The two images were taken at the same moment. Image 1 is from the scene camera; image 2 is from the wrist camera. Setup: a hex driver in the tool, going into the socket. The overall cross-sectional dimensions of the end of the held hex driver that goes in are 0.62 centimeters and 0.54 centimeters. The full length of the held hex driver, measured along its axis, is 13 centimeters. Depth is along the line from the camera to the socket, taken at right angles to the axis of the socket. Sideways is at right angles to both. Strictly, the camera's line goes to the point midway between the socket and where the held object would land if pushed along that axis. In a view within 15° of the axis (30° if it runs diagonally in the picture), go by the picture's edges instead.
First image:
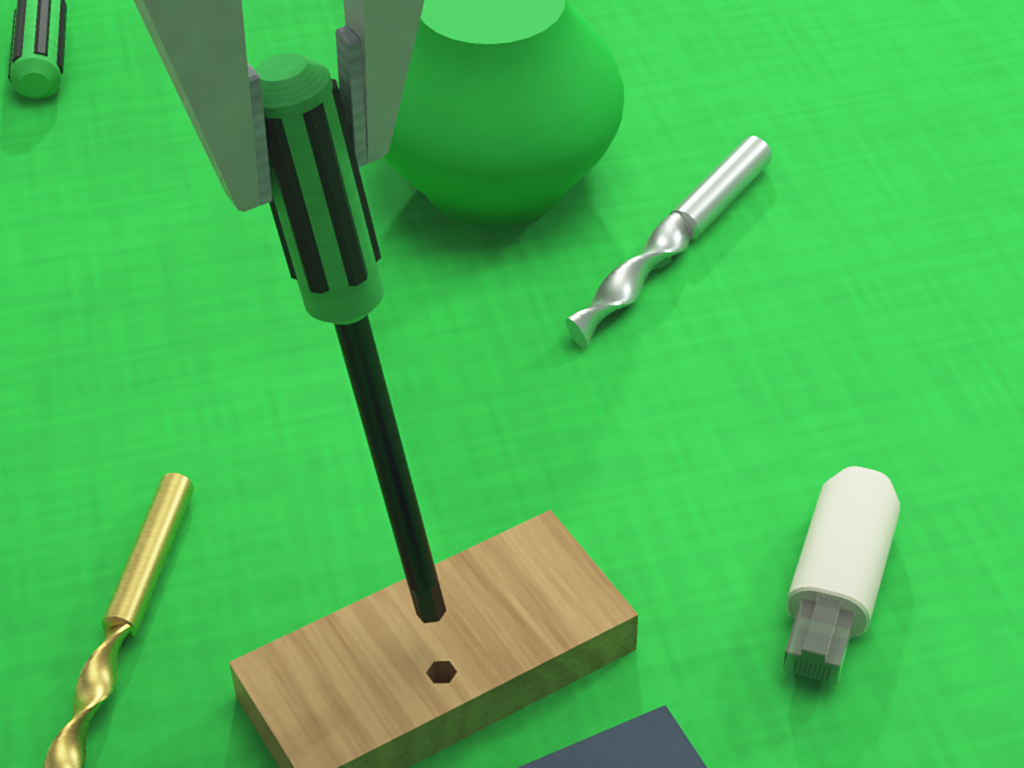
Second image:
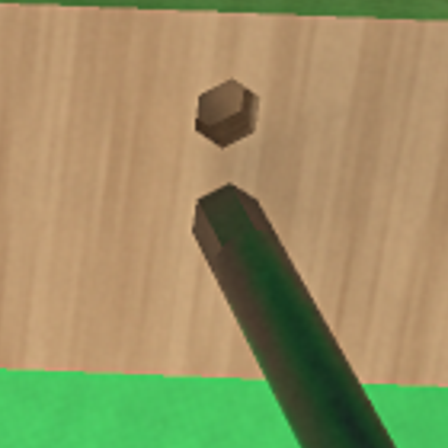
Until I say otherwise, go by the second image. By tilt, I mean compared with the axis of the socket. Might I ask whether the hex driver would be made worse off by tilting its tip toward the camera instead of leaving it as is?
Yes
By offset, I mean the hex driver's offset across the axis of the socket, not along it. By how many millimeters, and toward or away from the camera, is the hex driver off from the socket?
3.6 mm away from the camera.
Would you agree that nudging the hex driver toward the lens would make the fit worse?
No
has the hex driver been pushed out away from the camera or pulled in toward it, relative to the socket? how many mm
pushed out away from the camera, 3.6 mm
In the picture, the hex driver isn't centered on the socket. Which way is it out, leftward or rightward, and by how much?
Leftward, 4.7 mm
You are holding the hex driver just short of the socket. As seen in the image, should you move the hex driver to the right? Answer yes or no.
Yes
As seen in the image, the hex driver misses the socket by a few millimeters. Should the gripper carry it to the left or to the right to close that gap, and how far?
To the right, 4.7 mm
